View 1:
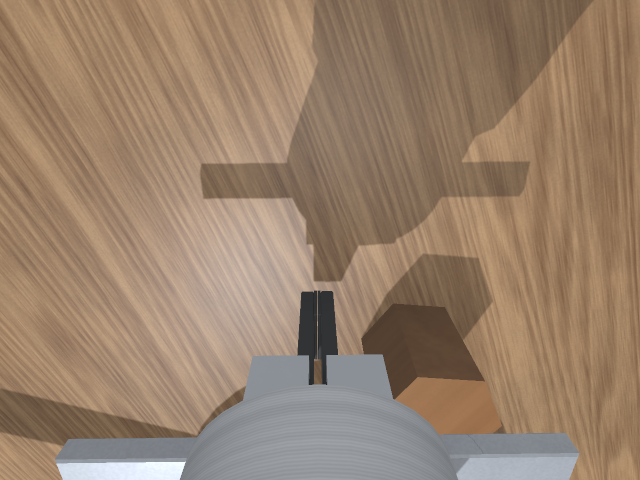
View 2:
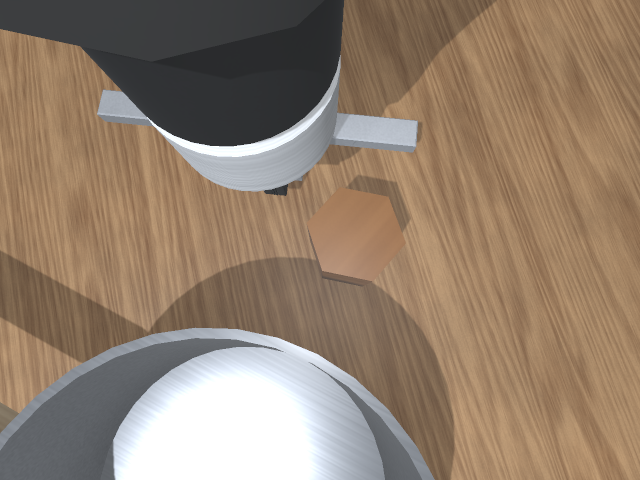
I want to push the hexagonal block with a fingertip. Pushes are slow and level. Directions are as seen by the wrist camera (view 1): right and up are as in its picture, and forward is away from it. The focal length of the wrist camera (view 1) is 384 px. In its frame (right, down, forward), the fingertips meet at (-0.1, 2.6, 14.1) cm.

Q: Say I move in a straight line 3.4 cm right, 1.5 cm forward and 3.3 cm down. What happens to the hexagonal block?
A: It slides, and turns counterclockwise by about 40° (seen from above).

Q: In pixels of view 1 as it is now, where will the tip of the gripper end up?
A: (402, 385)
